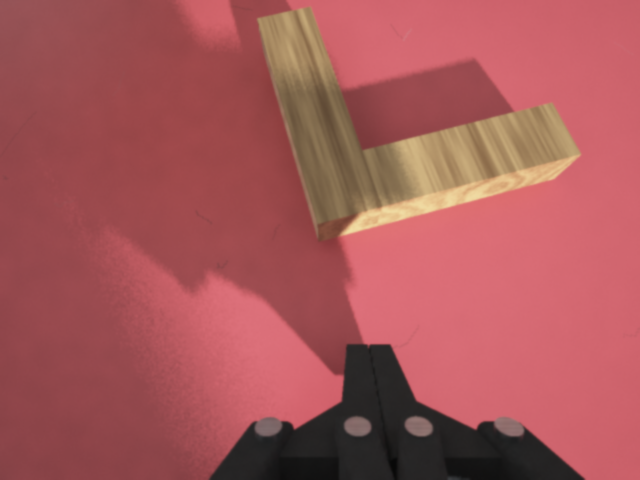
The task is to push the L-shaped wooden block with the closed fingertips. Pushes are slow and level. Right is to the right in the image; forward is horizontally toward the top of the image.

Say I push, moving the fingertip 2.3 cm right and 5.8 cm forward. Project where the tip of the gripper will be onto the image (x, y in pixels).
(438, 165)

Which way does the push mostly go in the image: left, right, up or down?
up

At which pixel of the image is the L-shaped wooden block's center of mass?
(377, 138)

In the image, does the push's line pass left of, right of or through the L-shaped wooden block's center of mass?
Right of it

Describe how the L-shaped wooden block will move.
It slides, and turns counterclockwise by about 20° (seen from above).

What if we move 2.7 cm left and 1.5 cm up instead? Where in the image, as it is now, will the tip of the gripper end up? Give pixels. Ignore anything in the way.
(250, 369)

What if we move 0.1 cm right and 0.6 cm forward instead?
(369, 345)

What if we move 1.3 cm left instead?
(315, 371)
